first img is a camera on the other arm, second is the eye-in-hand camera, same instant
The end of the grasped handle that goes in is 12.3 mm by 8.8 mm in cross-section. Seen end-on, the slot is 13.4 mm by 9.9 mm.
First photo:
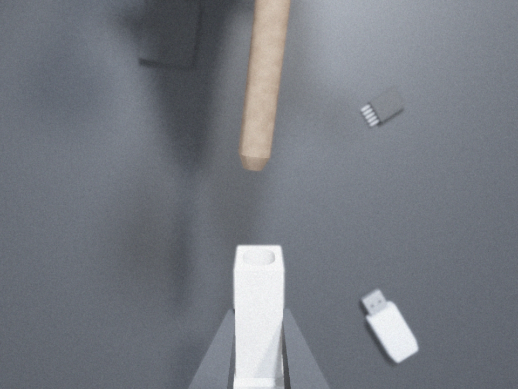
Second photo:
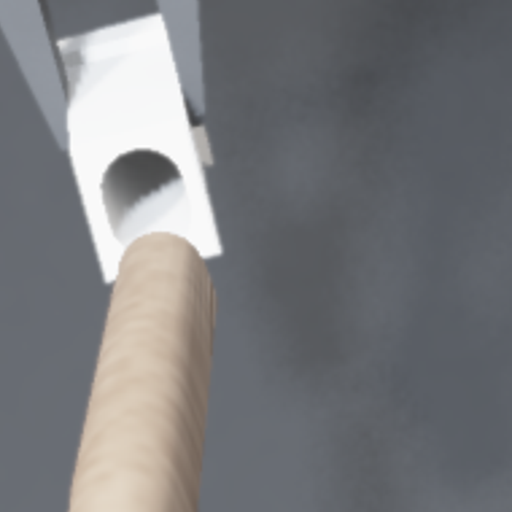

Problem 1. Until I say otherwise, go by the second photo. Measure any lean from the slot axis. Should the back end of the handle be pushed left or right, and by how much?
Right, 7°
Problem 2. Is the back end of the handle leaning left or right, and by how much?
Left, 7°
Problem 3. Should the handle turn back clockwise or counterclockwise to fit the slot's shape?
clockwise
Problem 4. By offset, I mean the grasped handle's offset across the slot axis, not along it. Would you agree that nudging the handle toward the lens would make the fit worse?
Yes
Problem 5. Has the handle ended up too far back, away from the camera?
No
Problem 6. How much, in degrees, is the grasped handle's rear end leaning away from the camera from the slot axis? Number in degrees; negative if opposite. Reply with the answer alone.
2
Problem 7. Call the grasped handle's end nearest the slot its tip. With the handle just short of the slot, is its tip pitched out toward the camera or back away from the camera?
Out toward the camera
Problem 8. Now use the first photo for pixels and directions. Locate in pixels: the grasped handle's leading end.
(252, 168)
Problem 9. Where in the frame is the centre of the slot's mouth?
(258, 256)
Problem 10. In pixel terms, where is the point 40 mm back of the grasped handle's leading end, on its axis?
(270, 17)
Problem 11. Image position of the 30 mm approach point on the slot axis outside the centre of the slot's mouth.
(258, 158)
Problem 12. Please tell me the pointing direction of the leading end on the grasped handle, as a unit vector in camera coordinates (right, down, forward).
[-0.12, 0.97, 0.22]
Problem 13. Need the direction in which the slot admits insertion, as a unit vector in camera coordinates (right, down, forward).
[0.00, 0.97, 0.25]
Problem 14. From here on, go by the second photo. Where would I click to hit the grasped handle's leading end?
(170, 270)
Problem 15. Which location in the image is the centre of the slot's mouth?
(146, 201)
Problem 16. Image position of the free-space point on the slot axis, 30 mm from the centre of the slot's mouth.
(157, 296)
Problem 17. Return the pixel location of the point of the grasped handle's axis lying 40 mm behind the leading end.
(141, 462)
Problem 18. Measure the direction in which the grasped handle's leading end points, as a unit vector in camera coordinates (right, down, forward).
[0.10, -0.37, 0.92]
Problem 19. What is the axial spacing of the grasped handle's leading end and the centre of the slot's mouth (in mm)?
27.6 mm
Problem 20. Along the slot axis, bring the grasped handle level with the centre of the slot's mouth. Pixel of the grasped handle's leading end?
(158, 186)
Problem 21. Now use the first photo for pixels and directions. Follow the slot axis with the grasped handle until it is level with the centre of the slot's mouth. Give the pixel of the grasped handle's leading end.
(252, 258)
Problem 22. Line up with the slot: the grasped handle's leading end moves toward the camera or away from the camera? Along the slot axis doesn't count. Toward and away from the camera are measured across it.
Away
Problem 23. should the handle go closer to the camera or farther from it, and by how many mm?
farther from the camera, 1.5 mm
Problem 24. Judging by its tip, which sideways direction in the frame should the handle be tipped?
Right
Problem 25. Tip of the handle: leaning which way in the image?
Left
